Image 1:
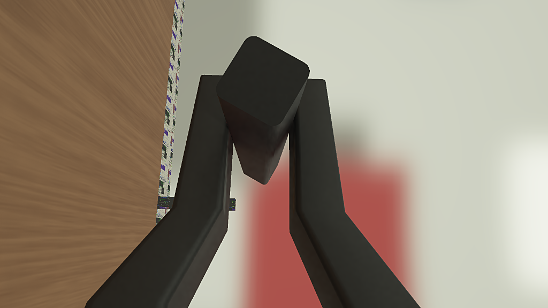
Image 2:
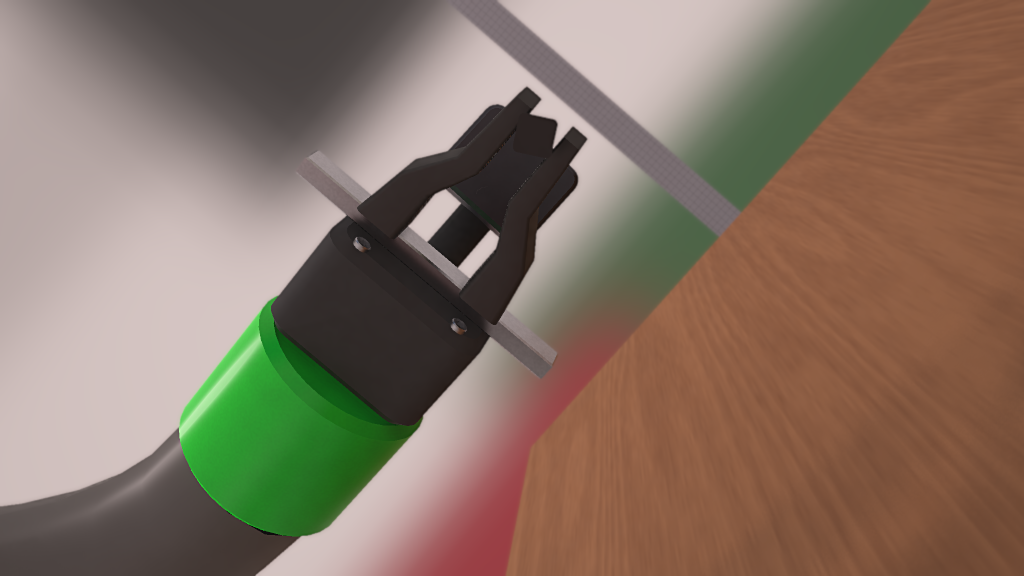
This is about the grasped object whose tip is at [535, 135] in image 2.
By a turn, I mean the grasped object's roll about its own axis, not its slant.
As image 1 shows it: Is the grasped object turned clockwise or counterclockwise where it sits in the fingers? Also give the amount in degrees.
Clockwise, 28°
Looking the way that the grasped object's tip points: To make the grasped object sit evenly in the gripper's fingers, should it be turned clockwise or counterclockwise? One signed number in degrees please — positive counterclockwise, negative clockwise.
28
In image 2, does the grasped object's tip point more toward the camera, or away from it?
Toward
